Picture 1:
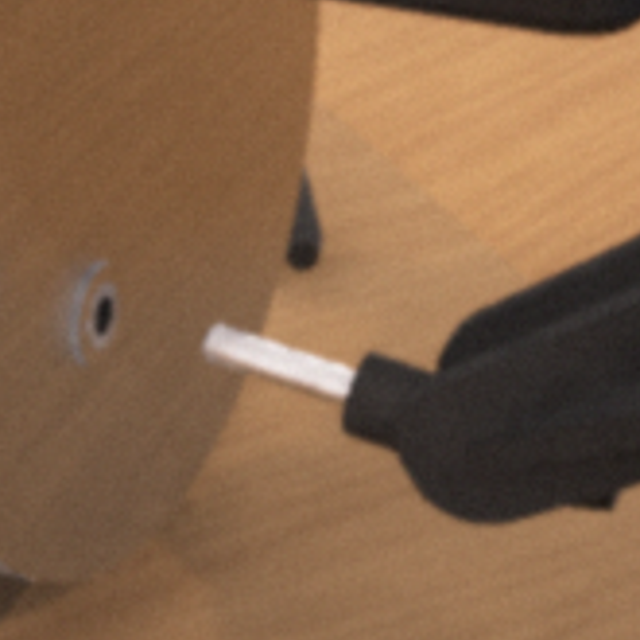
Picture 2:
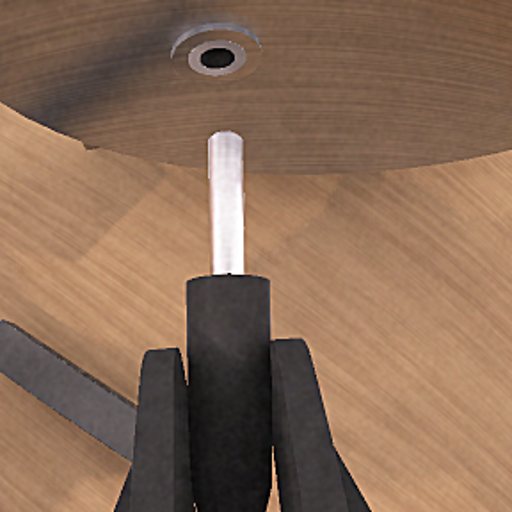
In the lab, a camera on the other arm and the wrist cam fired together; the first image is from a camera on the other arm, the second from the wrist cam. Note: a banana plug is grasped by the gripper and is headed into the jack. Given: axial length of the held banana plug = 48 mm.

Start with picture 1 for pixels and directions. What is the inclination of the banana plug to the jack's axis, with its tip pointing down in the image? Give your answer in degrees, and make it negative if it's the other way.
-5
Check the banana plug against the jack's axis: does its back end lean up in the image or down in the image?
Down
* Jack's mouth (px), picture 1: (103, 315)
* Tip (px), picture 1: (209, 340)
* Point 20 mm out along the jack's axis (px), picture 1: (270, 355)
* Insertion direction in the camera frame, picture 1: [-0.94, -0.26, 0.21]
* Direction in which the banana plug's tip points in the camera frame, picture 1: [-0.91, -0.35, 0.20]
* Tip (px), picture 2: (225, 136)
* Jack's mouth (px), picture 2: (217, 58)
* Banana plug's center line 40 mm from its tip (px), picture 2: (231, 479)
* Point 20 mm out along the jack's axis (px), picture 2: (230, 189)
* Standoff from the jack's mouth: 12.8 mm
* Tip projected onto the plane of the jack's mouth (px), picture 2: (217, 58)
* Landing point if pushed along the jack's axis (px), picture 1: (103, 315)
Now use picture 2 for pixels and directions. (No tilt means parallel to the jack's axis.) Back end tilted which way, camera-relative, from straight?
Away from the camera.
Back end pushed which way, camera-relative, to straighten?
Toward the camera.
